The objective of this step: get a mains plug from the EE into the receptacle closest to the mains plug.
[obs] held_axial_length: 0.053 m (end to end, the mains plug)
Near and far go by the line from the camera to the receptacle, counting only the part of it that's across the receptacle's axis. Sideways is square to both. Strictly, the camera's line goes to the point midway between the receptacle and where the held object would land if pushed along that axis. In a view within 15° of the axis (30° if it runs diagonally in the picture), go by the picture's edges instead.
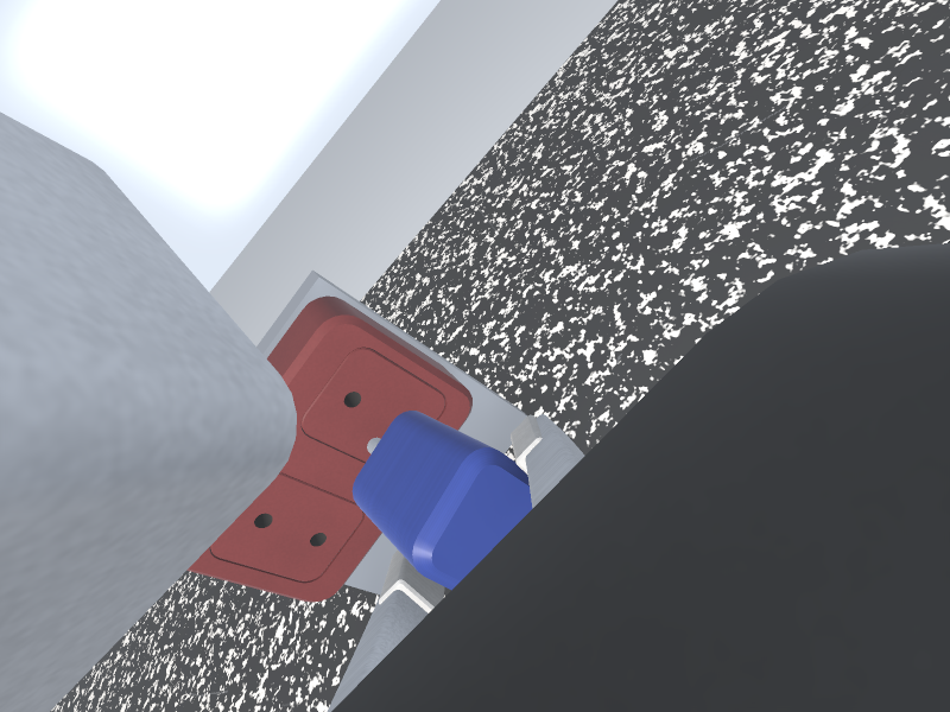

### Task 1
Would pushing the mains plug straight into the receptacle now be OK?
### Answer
No. Tilt the mains plug's tail end 9.2° left and 12.1° farther from the camera, pivoting on its tip. Turn it 2.9° counterclockwise, as seen from its tail end. Shift the mains plug 2 mm right and 1 mm closer to the camera. Then guide it straight in.
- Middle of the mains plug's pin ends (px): (403, 462)
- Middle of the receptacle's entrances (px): (378, 413)
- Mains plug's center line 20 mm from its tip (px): (436, 487)
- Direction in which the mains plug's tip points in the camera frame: [-0.48, -0.10, 0.87]
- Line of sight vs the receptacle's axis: 33.5°
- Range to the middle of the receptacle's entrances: 17.0 cm
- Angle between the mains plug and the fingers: 29.6°
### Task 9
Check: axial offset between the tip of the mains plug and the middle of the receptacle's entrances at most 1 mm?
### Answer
No
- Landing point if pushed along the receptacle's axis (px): (374, 420)
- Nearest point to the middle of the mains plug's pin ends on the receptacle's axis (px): (407, 454)
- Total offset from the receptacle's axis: 2 mm
